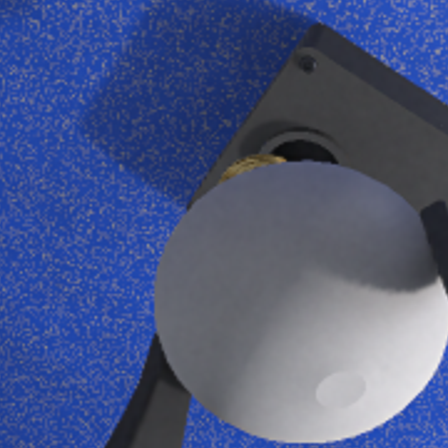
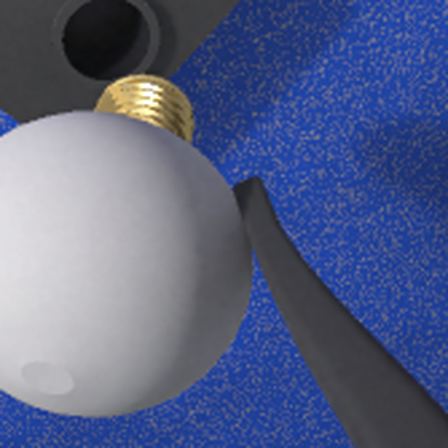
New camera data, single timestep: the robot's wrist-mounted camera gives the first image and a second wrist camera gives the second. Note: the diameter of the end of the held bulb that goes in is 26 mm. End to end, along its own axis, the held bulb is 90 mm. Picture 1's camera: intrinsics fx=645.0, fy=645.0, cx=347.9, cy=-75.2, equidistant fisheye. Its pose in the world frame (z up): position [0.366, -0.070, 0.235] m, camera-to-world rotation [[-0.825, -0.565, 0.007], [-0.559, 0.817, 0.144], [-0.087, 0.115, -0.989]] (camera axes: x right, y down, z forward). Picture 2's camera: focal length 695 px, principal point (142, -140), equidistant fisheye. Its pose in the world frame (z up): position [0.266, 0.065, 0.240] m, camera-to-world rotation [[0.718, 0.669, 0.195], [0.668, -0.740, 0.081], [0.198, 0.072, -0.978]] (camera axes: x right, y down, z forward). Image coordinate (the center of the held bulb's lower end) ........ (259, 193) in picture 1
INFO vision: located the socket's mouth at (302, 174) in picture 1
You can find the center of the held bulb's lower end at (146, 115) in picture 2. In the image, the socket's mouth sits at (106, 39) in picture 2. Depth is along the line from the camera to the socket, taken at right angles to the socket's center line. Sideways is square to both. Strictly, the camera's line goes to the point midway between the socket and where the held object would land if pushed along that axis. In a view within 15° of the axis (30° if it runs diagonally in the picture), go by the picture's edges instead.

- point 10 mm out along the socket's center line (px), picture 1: (297, 189)
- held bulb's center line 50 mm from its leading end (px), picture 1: (293, 278)
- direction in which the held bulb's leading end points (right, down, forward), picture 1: [-0.27, 0.01, 0.96]
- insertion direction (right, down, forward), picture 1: [0.09, -0.12, 0.99]
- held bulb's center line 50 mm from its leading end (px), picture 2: (103, 232)
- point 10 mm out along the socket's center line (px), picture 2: (111, 50)
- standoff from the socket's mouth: 3.11 cm
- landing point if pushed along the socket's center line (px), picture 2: (125, 73)
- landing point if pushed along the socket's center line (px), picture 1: (279, 146)

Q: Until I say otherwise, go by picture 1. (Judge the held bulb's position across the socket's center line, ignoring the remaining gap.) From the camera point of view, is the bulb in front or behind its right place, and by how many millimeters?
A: In front, 7.1 mm

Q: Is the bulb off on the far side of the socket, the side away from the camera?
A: No

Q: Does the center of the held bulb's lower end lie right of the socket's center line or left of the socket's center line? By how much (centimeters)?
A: left, 1.02 cm

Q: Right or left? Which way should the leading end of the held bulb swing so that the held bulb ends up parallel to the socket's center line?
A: right

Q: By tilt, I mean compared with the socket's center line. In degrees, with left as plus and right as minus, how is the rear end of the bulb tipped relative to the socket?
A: -17°

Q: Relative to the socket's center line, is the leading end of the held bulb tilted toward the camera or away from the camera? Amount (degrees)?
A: away, 14°

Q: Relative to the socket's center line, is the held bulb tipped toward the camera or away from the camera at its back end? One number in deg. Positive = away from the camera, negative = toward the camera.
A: -14

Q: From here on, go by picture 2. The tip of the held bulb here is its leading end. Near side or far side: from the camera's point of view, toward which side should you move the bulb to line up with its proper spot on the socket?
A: Near side

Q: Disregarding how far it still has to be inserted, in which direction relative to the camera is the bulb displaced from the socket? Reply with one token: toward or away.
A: away
